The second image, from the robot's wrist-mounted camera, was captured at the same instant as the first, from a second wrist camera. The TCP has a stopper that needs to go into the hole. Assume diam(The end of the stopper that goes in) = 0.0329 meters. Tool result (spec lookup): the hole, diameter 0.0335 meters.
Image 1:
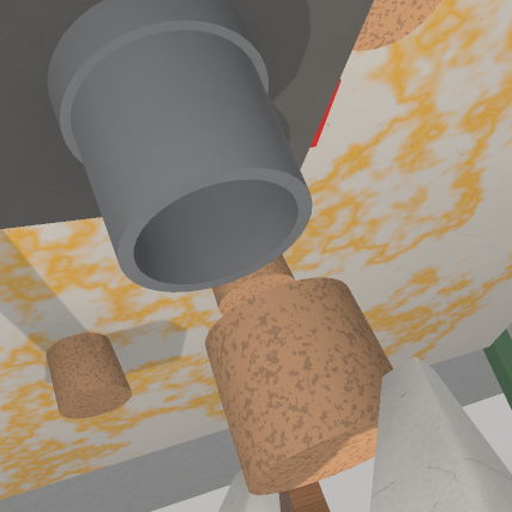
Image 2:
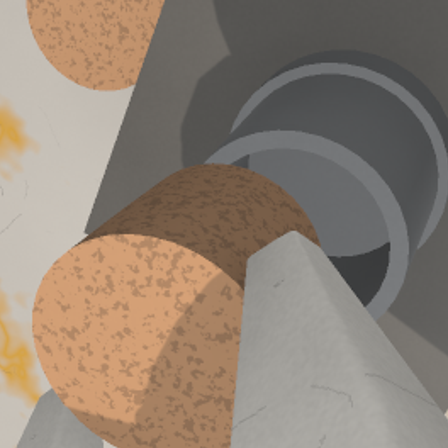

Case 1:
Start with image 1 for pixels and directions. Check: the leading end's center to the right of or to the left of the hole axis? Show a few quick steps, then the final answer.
Leading end at (278, 321), hole at (218, 236)
Gap along the axis ≈ 18.7 mm
Pushed straight in, it lands at (246, 241)
Its miss has a component of 24.5 px to the right
Scale that way ≈ 5.02 px/mm
Offset = 24.5 / 5.02 = 4.9 mm
So: right

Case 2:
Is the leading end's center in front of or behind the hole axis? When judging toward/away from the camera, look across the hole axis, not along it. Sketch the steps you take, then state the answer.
Image 1: leading end at (278, 321), hole at (218, 236)
Image 2: leading end at (225, 258), hole at (290, 243)
Let g be the gap along the axis, d the offset away from image 1's camera, and s the offset to the right in image 1
s ≈ 4.9 mm
In image 1 it looks 19.0 mm out along the axis: 0.86 g + 0.51 d - 0.01 s = 19.0
In image 2 it looks 7.0 mm out along the axis: 0.5 g - 0.76 d + 0.42 s = 7.0
Solving: g = 18.7 mm, d = 5.8 mm
So: behind
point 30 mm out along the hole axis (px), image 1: (271, 372)
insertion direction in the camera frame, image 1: [-0.36, -0.90, 0.23]
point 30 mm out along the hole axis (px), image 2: (234, 330)
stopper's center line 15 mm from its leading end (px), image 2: (191, 304)
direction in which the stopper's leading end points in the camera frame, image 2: [0.37, -0.49, 0.78]
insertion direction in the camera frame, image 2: [0.36, -0.50, 0.79]
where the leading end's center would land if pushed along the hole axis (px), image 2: (261, 209)

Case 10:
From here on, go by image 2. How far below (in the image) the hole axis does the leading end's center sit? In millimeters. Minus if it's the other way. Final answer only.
-5.4

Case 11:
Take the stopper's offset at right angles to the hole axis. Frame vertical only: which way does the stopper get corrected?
Toward the bottom
